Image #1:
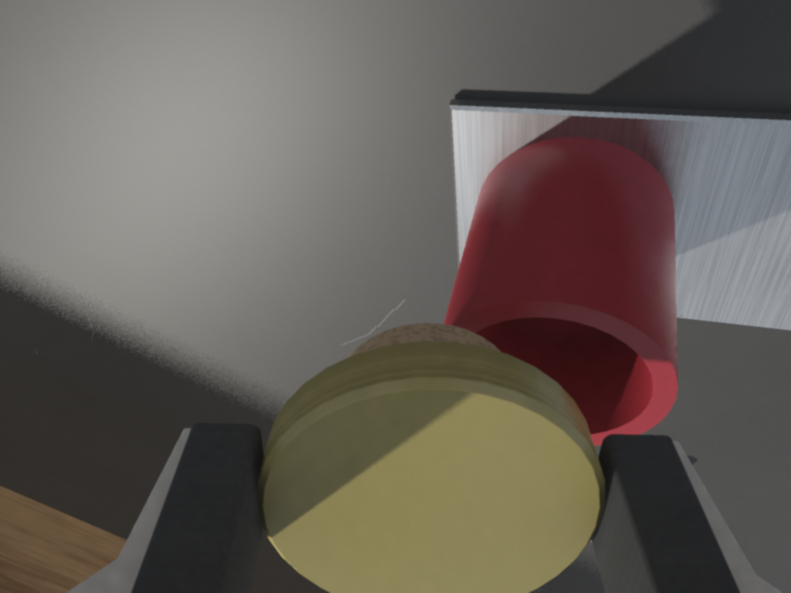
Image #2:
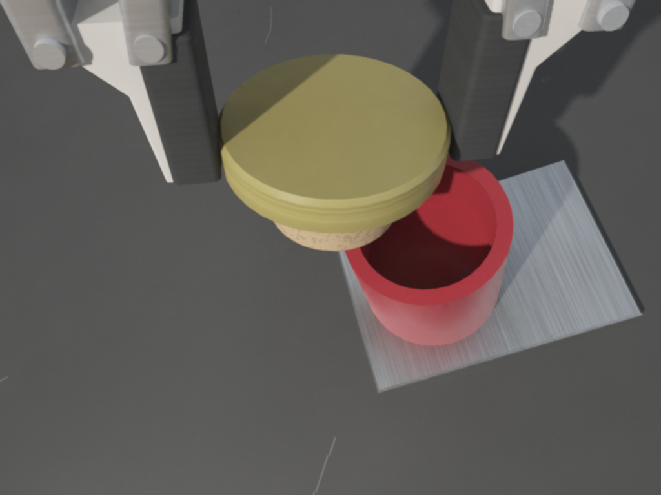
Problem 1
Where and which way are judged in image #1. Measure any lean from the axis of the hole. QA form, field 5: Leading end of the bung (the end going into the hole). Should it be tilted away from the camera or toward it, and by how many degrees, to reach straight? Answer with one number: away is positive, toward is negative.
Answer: -15.7°
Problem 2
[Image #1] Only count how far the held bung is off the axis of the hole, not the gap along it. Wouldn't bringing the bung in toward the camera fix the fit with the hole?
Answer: No
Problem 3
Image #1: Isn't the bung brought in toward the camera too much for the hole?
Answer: Yes
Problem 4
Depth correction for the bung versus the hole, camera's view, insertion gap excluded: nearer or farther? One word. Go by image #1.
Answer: farther
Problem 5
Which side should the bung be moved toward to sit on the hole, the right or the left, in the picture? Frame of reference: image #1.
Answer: right
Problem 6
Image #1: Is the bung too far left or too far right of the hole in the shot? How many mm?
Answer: Left, 20.2 mm
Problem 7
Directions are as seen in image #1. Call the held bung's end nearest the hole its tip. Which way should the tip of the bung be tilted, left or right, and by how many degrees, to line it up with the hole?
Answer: Right, 13.1 degrees
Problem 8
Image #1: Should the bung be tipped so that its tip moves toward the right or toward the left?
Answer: Its tip should move toward the right.
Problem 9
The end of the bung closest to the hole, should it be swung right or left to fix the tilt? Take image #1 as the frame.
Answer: It should be swung right.
